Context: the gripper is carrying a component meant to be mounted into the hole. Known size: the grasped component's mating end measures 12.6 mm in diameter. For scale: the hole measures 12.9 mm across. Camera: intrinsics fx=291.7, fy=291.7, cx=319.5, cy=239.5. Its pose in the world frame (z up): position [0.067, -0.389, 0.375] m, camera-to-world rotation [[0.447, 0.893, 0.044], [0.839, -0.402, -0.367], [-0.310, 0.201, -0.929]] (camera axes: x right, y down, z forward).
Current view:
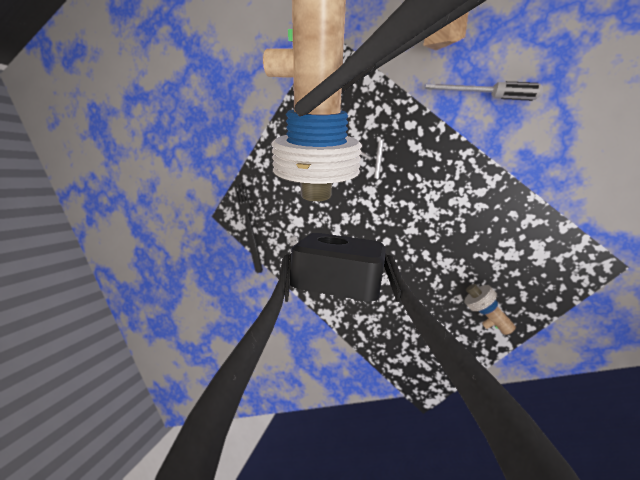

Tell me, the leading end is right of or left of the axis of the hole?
Left
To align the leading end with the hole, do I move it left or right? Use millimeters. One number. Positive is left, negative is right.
-9
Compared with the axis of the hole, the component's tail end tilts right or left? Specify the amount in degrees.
3 deg left
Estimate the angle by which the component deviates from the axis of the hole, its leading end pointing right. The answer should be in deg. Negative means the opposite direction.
3
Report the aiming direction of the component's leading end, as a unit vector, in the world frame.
[0.79, -0.55, -0.28]
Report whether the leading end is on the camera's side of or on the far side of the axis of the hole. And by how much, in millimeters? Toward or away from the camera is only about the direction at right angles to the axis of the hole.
2 mm to the far side
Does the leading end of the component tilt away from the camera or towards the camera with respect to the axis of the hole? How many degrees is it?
16 deg away
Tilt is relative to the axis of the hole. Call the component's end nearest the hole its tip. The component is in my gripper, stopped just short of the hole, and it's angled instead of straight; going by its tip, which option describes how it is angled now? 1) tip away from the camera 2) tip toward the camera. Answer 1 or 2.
1
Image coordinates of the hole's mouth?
[332, 240]
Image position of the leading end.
[316, 195]
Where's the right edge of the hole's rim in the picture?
[348, 241]
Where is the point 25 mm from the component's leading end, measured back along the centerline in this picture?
[316, 131]
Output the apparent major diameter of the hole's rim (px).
31
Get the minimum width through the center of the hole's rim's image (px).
7
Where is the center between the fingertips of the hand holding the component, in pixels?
[306, 109]
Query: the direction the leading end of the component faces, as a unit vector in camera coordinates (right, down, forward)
[-0.02, 0.87, 0.50]
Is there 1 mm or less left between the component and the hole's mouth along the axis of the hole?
No
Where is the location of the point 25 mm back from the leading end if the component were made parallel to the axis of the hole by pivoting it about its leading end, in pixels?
[321, 131]
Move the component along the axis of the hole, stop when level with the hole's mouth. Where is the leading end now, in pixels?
[312, 237]
